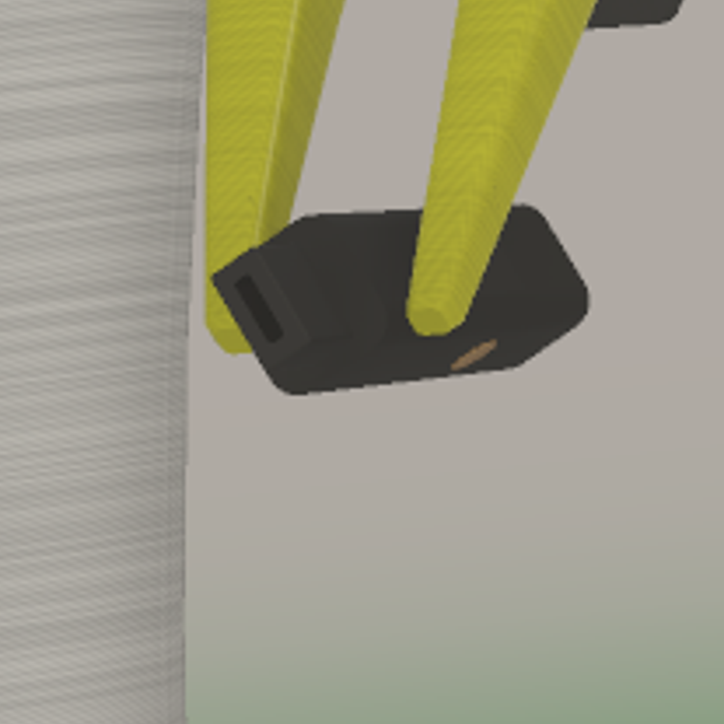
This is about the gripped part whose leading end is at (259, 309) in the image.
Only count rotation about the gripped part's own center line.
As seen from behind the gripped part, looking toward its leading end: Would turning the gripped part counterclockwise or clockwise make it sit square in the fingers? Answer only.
counterclockwise
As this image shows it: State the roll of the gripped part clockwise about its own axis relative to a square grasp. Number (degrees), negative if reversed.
-27
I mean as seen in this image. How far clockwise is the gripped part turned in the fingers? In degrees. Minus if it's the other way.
-27
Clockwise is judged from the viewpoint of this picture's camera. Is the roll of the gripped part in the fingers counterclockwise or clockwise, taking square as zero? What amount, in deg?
27 deg counterclockwise
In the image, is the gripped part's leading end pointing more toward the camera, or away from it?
toward
